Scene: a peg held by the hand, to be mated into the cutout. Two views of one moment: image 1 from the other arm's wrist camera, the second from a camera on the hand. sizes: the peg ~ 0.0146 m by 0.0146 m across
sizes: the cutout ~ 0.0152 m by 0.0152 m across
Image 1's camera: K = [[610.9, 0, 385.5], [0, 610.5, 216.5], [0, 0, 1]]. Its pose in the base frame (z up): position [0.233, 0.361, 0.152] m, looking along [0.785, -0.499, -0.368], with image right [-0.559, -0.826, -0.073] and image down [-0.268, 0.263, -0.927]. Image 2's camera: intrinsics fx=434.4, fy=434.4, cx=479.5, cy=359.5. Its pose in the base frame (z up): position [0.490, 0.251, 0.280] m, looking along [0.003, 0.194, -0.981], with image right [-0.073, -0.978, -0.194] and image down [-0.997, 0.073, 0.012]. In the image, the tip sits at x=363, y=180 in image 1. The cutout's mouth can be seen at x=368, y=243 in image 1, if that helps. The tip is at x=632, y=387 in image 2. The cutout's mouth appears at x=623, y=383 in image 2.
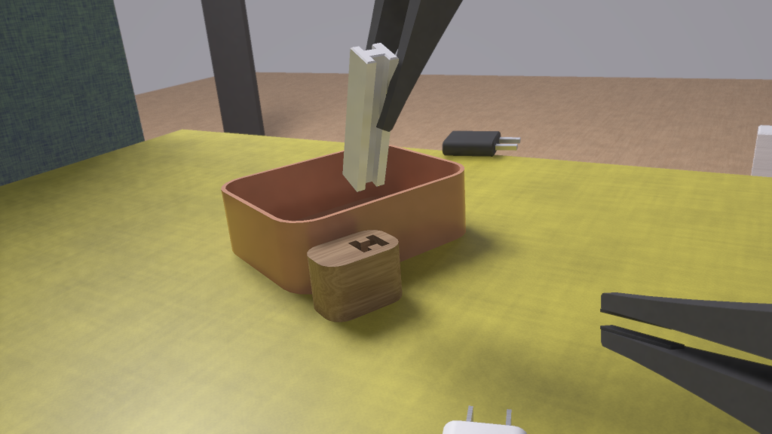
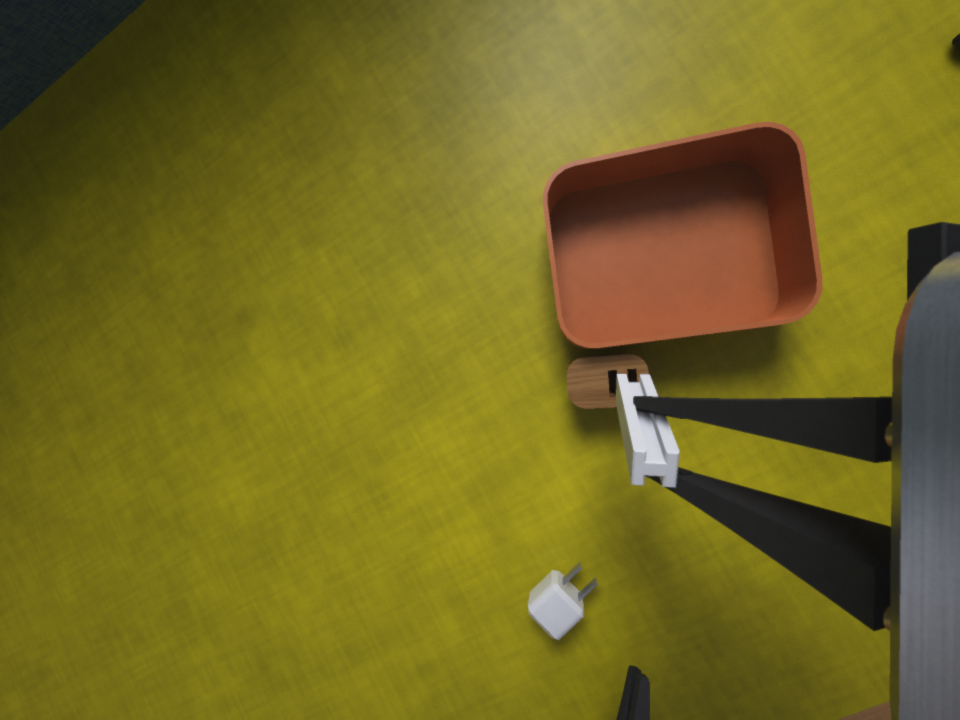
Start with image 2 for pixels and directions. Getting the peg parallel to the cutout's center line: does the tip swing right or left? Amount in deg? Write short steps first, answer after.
Tip at x=632, y=387
50 mm back along its center line: x=648, y=445
If it were straight, that would be at x=652, y=398
The difference has a component of 2.6 px left
At about 2.87 px/mm, that's 2.6 / 2.87 = 0.9 mm
Its rear end leans asin(0.9 / 50) = 1° that way, so its tip points right
So: left, 1°

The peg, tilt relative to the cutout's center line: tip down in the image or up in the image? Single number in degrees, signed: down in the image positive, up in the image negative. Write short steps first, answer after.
Tip at x=632, y=387
50 mm back along its center line: x=648, y=445
If it were straight, that would be at x=652, y=398
The difference has a component of 48.5 px down in the image
At about 2.71 px/mm, that's 48.5 / 2.71 = 17.9 mm
Its rear end leans asin(17.9 / 50) = 21° that way, so its tip points up in the image
So: -21

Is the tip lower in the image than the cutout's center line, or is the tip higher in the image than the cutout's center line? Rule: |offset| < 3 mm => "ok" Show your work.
Tip at x=632, y=387, cutout at x=623, y=383
Gap along the axis ≈ 32.9 mm
Pushed straight in, it lands at x=623, y=383
Its miss has a component of 0.2 px down in the image
Scale that way ≈ 1.81 px/mm
Offset = 0.2 / 1.81 = 0.1 mm
So: ok
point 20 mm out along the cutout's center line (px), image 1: x=365, y=205
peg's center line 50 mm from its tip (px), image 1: x=371, y=85
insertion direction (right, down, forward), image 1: [0.07, 0.93, 0.37]
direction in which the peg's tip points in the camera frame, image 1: [-0.09, 0.76, 0.65]
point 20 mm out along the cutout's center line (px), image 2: x=628, y=385
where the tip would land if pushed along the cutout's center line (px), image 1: x=369, y=243
